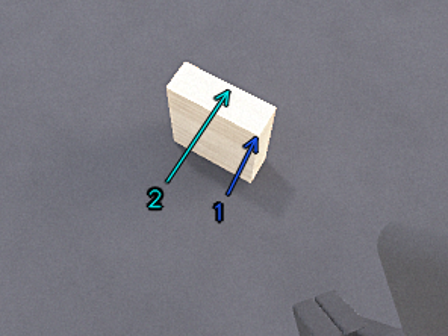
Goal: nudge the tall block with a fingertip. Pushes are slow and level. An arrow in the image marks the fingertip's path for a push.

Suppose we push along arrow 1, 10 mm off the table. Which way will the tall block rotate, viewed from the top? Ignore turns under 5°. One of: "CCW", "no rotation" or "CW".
CCW
